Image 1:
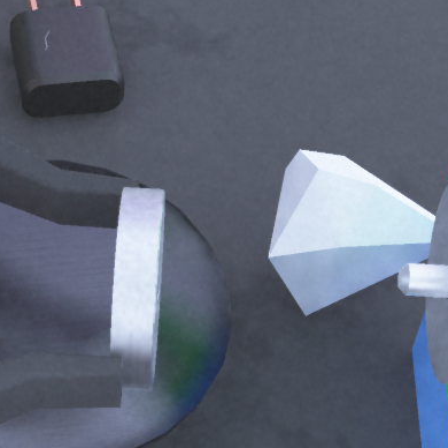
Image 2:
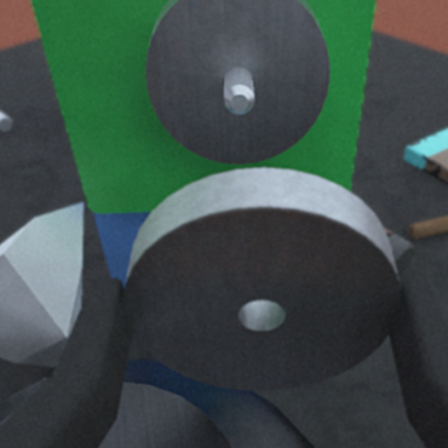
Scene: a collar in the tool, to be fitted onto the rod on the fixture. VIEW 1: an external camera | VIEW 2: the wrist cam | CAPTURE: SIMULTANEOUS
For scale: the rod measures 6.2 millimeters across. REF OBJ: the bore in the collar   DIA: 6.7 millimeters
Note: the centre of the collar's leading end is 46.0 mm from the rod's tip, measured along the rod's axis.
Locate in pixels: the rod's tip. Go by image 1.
(399, 278)

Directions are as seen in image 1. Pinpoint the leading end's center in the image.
(158, 290)

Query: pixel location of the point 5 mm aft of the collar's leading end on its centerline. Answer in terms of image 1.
(133, 288)

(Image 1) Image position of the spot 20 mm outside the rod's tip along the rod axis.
(295, 272)

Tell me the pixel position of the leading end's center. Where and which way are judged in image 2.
(261, 276)

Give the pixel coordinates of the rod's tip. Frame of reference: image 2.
(239, 102)

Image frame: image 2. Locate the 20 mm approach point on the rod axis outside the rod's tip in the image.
(242, 154)

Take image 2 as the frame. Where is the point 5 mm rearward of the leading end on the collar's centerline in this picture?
(261, 301)

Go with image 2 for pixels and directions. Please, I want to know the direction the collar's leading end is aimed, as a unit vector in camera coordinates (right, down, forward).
[0.00, -0.76, 0.64]

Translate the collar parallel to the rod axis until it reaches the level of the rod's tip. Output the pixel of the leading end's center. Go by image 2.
(249, 128)

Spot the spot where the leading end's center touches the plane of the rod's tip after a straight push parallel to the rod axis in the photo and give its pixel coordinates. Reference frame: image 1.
(394, 304)

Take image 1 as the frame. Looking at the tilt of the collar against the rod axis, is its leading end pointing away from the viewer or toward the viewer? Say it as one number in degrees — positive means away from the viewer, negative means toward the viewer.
-3

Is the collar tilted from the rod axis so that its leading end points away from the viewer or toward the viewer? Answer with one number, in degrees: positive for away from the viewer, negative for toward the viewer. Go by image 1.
-3

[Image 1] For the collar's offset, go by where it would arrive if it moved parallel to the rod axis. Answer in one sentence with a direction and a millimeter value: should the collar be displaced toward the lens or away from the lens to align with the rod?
It should be displaced 3.2 mm toward the lens.

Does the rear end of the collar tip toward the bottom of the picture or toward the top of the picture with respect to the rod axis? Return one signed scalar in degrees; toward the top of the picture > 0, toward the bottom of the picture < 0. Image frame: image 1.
0
